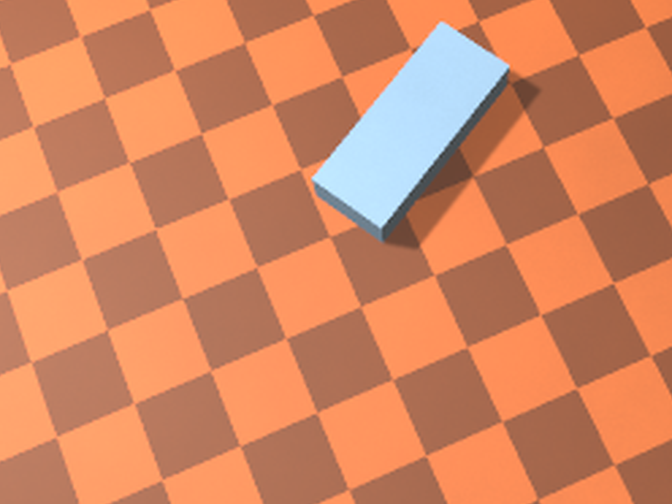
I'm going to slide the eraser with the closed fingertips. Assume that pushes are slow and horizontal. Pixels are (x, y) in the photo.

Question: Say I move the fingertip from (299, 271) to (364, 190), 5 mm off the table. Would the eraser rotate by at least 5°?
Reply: No
